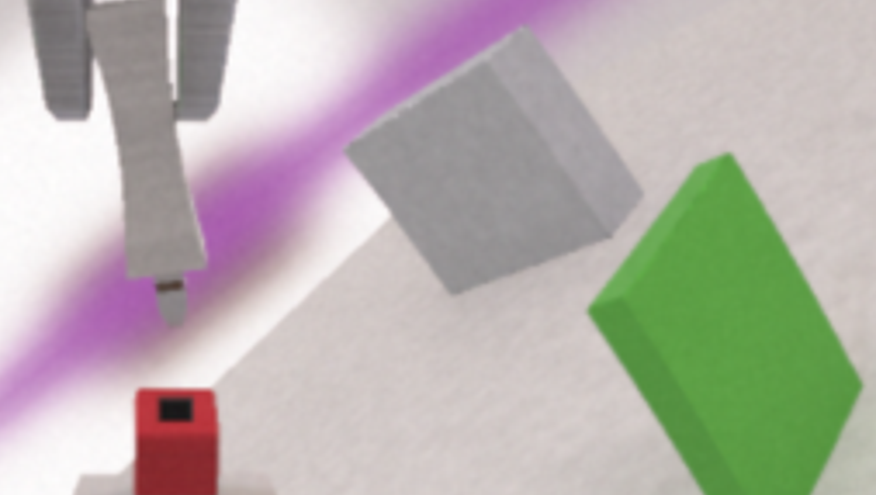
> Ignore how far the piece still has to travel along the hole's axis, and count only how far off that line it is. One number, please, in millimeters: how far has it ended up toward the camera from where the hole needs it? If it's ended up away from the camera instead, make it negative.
+2.8 mm
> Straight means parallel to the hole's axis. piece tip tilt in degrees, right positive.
9
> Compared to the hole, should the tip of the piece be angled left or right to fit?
Left.
